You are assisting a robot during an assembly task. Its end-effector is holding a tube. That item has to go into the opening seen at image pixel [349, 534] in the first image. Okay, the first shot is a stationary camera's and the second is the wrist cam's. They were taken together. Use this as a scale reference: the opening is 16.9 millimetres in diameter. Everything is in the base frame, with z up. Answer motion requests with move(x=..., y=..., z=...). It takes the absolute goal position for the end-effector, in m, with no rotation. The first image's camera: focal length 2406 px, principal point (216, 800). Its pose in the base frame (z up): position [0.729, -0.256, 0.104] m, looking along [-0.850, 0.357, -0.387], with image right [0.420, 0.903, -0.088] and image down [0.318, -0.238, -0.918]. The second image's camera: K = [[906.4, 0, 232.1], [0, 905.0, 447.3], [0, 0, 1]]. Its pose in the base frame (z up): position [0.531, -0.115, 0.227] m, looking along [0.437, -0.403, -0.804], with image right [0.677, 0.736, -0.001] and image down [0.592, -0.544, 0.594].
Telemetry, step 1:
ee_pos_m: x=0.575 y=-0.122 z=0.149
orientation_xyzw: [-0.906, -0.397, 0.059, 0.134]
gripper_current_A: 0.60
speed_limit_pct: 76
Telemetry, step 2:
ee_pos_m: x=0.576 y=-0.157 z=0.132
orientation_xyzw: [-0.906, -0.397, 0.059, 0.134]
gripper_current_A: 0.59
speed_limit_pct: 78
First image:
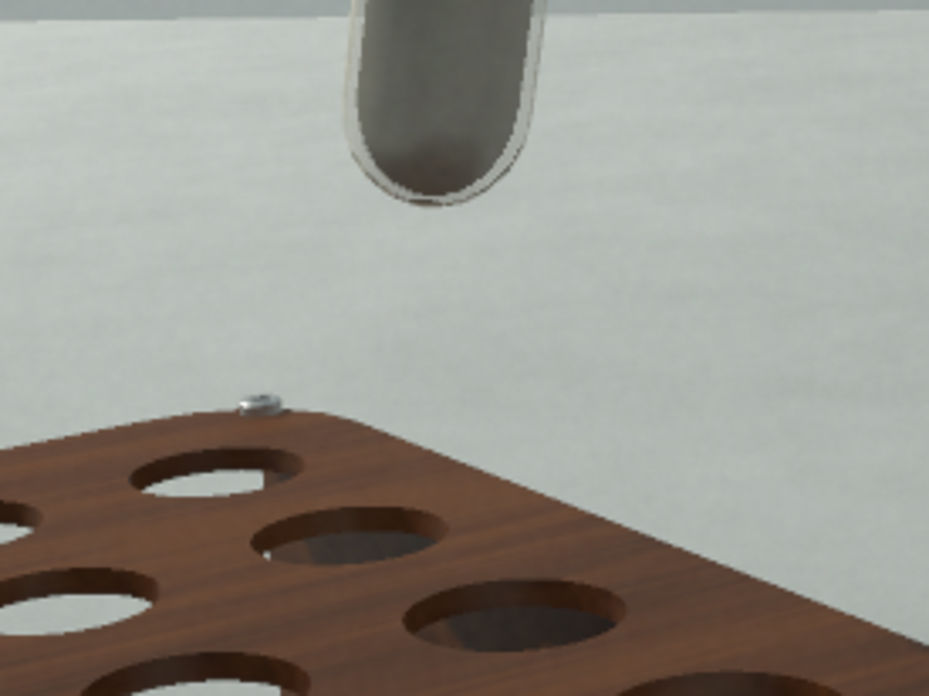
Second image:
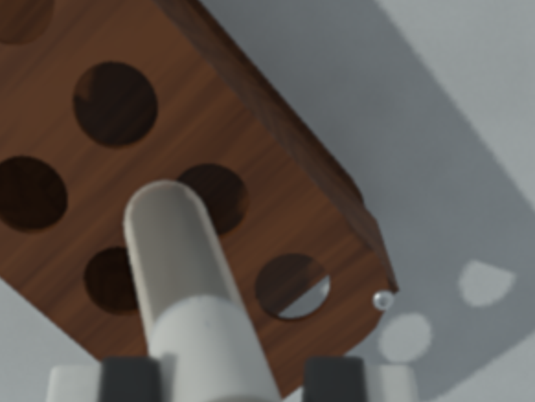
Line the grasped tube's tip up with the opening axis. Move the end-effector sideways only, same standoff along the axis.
move(x=0.562, y=-0.158, z=0.132)
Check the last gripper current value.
0.59 A
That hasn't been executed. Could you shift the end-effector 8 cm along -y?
move(x=0.576, y=-0.237, z=0.132)
